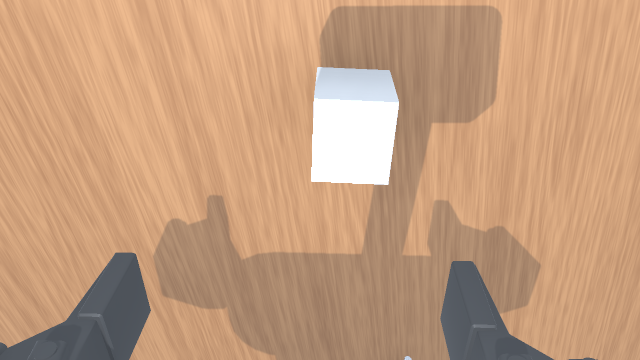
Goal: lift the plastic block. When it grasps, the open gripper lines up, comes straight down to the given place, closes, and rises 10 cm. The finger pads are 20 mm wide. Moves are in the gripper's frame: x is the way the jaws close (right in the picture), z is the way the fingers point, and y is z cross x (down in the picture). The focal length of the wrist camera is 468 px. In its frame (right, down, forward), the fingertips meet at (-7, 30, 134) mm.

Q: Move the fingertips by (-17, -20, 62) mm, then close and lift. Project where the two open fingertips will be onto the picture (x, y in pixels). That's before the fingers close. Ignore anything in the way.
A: (146, 126) and (373, 130)

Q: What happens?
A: A finger hits the plastic block on the way in.

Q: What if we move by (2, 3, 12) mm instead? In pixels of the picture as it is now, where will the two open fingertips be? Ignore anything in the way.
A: (164, 262) and (441, 269)

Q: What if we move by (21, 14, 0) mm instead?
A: (221, 318) and (508, 326)

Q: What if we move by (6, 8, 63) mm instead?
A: (217, 188) and (427, 193)

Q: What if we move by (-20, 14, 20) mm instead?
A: (114, 268) and (367, 274)

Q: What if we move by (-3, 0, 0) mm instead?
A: (134, 282) and (435, 290)

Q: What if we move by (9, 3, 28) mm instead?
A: (201, 231) and (455, 237)
